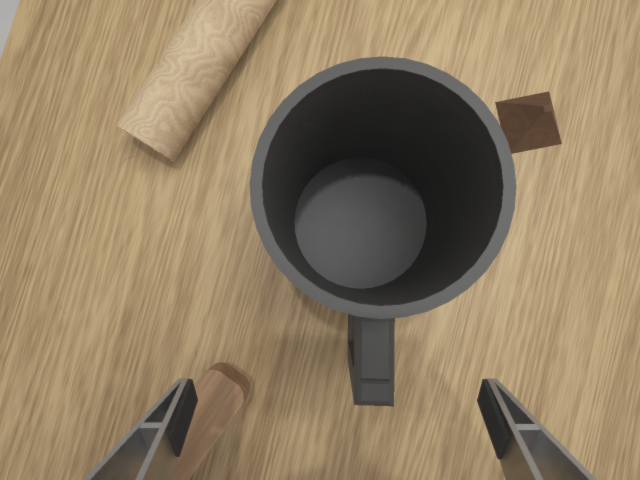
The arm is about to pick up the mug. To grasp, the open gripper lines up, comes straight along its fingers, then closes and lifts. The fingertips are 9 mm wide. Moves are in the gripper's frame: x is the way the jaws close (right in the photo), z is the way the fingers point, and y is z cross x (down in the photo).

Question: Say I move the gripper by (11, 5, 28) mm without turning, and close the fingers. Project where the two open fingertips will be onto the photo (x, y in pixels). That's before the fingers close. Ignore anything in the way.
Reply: (251, 332) and (483, 331)

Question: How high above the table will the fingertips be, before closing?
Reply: 63 mm

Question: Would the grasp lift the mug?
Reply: Yes.

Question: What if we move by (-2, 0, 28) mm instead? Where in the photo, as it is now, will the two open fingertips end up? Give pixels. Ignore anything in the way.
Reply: (212, 323) and (448, 322)

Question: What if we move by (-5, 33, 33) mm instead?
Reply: (222, 377) and (427, 377)

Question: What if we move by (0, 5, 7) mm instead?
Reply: (205, 381) and (468, 381)

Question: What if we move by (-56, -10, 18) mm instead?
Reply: (34, 321) and (288, 320)

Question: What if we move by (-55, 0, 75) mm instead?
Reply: (123, 252) and (303, 250)

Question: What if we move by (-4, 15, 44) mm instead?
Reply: (223, 323) and (428, 322)

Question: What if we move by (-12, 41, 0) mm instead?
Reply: (184, 468) and (423, 470)
